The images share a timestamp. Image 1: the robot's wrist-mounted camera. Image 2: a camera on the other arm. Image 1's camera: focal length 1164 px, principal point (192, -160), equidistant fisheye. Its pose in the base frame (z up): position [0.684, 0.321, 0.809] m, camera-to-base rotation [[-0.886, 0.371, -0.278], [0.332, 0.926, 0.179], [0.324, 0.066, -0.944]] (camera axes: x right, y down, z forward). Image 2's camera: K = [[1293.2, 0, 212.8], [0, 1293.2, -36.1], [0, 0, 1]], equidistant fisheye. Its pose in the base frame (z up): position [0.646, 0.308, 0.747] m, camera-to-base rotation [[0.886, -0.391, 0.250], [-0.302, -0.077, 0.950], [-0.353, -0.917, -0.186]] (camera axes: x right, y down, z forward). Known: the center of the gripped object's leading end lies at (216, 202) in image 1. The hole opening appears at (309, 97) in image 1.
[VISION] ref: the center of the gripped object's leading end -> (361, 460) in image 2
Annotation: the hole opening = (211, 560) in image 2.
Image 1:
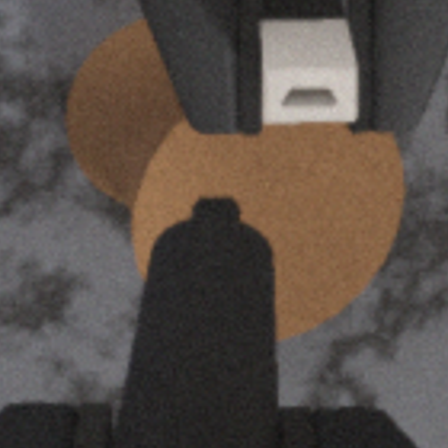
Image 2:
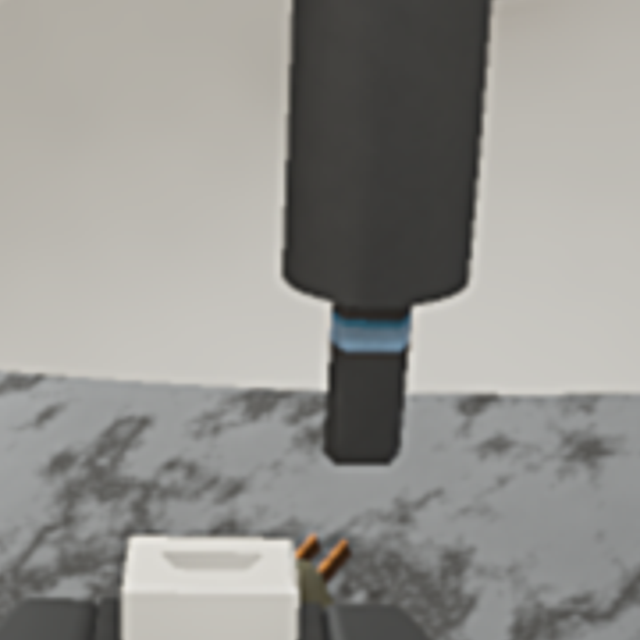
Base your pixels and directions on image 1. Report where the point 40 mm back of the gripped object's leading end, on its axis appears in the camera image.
(200, 403)
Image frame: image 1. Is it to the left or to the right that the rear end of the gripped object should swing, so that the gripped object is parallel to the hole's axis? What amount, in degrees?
0 degrees
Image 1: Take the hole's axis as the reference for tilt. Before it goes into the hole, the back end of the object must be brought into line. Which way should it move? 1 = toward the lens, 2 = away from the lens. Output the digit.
2
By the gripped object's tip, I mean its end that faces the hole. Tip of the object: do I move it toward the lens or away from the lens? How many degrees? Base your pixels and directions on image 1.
Toward the lens, 6°
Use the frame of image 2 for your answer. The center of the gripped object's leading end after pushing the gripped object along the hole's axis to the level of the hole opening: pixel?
(361, 470)
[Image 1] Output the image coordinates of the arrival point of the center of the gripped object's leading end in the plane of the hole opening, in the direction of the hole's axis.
(216, 199)
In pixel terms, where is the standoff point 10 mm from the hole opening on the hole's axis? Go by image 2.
(214, 408)
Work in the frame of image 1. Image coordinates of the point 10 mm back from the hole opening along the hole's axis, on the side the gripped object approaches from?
(315, 140)
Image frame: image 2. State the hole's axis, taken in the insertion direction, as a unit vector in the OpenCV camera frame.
[-0.02, 1.00, 0.07]
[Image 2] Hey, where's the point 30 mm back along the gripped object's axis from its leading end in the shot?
(390, 26)
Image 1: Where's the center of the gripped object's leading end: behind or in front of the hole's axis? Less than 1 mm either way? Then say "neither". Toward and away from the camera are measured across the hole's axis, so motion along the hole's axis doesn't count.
behind
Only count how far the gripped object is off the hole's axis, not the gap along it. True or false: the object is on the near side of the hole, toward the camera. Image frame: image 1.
False
